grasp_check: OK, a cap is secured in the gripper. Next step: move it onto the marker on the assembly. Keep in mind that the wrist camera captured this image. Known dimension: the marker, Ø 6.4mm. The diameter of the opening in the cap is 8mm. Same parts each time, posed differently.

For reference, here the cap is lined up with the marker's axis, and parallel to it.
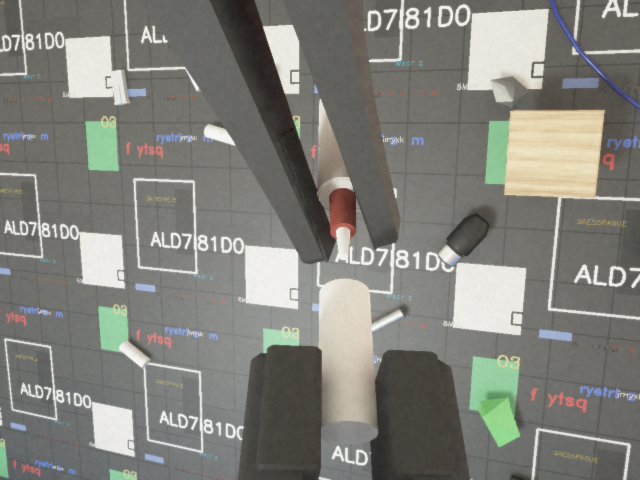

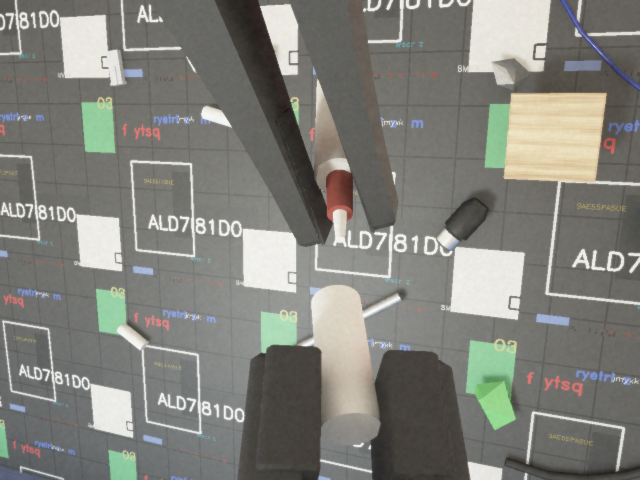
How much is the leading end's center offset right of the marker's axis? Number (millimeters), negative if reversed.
-1

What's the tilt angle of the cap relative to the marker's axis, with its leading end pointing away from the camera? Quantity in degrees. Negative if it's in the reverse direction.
9

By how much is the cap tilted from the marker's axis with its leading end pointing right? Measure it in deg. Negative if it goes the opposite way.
-5

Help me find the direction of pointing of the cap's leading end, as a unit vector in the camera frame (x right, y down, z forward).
[-0.06, -0.65, 0.76]

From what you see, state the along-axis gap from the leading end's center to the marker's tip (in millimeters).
12 mm

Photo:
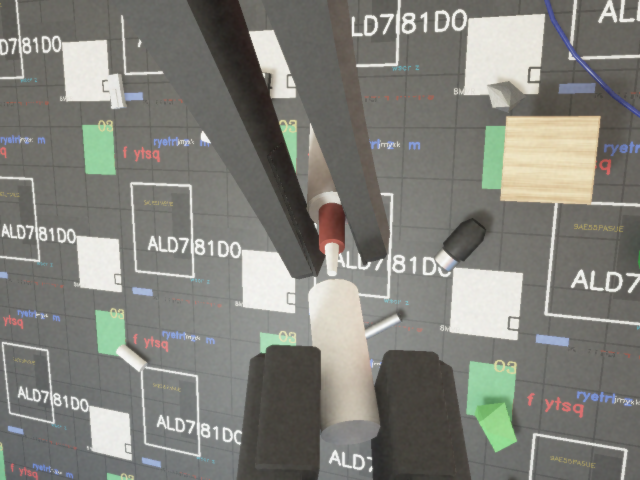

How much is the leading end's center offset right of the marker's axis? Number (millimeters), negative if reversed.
0

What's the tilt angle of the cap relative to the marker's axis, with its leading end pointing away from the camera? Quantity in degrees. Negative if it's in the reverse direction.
0

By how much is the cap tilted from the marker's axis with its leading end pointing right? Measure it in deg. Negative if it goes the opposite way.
-6

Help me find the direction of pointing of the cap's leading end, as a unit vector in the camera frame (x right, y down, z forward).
[-0.09, -0.74, 0.67]

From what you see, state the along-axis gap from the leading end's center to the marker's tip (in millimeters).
7 mm

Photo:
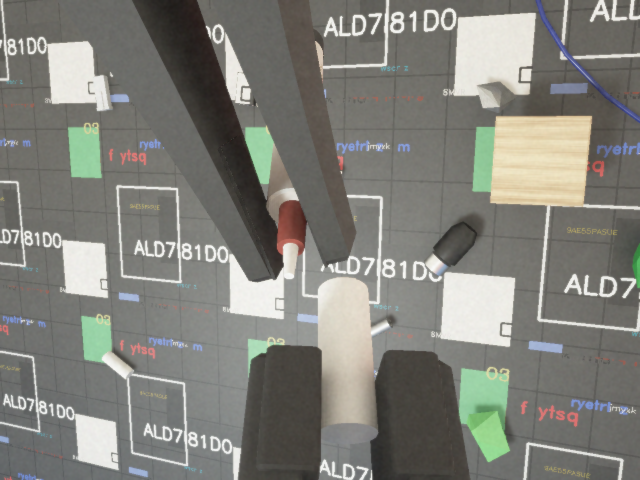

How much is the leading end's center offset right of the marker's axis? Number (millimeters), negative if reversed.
11

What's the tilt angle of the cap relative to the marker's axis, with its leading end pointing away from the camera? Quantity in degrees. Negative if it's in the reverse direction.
-3

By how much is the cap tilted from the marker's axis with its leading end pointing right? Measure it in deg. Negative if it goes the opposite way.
-1

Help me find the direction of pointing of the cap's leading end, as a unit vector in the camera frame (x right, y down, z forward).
[0.00, -0.77, 0.64]

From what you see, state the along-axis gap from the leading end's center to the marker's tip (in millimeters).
0 mm

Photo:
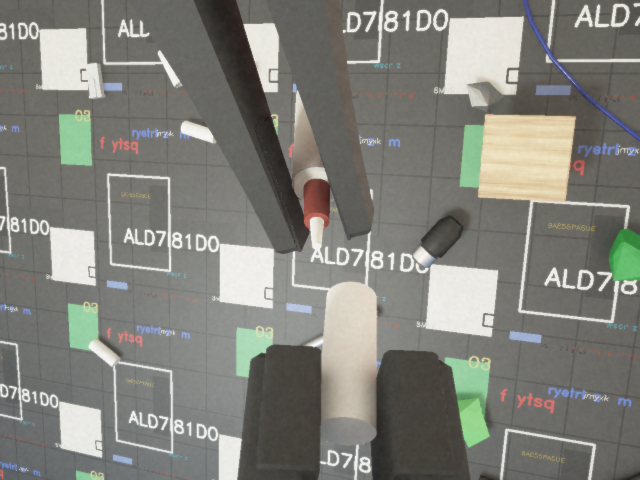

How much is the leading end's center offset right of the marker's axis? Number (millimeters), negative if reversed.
7

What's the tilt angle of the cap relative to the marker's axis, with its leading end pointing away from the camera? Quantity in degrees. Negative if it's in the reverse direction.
4

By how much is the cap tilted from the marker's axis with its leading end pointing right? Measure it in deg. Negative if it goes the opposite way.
4

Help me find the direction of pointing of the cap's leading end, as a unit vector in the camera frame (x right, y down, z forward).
[0.08, -0.70, 0.71]

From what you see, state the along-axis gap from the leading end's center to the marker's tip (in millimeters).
11 mm

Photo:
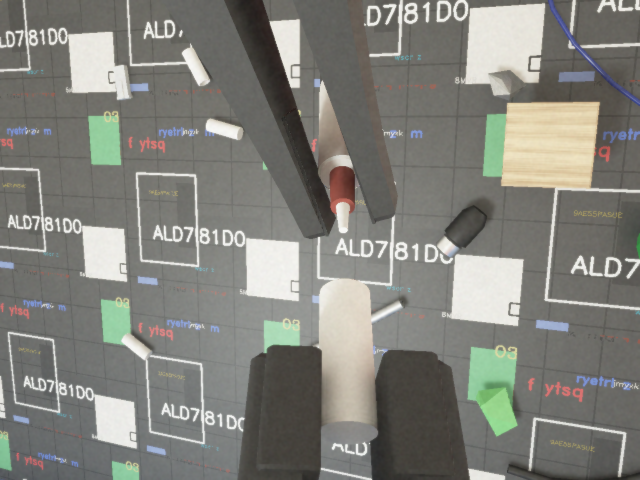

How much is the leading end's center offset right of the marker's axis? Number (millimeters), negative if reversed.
0

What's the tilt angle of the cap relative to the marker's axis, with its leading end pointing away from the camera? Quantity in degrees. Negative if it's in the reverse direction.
0

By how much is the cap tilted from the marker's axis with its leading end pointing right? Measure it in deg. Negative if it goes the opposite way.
0

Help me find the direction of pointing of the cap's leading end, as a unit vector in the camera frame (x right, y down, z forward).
[0.01, -0.75, 0.66]

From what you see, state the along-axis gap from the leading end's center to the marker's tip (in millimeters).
17 mm

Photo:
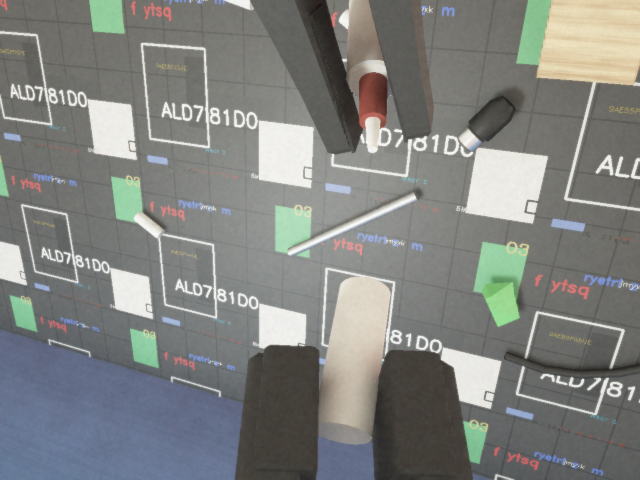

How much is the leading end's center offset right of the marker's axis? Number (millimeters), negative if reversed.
-1

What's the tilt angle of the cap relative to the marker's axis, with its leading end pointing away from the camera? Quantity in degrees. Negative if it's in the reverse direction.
9

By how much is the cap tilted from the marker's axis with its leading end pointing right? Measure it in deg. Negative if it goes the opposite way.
7

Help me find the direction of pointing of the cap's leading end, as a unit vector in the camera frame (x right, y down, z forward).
[0.19, -0.78, 0.59]

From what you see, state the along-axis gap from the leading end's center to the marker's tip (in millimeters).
26 mm

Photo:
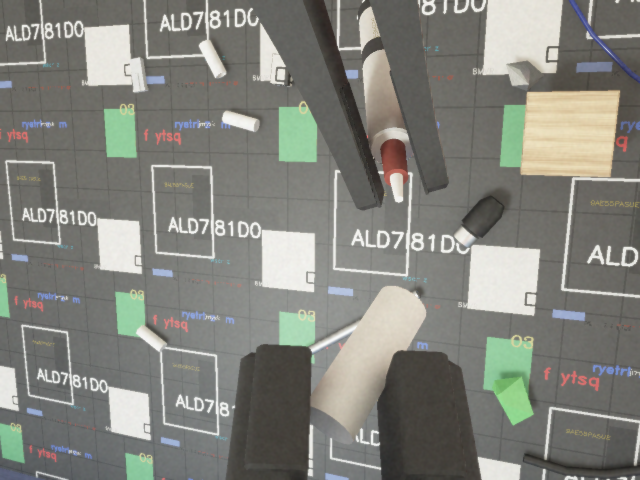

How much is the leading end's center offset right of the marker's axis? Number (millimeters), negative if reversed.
-2

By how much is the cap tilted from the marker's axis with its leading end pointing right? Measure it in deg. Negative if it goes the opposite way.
31

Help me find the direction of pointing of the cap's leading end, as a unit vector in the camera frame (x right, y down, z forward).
[0.53, -0.65, 0.54]

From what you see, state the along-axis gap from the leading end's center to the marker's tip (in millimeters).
28 mm
